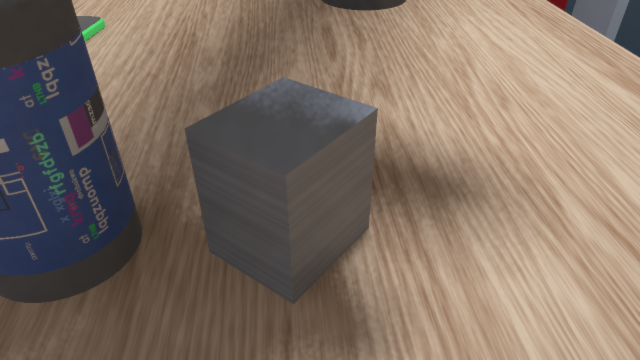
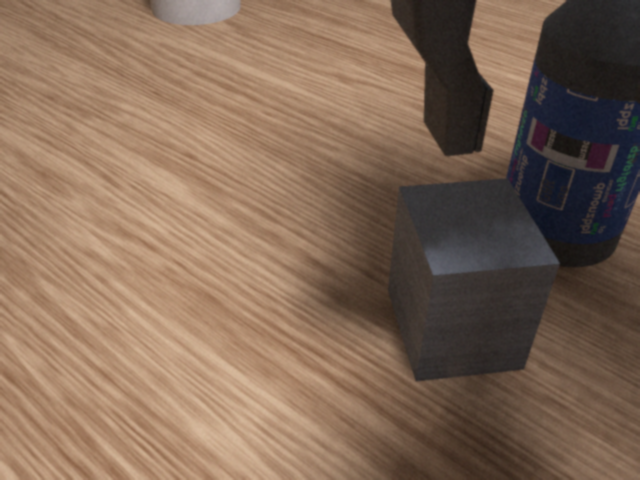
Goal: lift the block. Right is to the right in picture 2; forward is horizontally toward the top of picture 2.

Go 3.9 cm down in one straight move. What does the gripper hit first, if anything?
Nothing
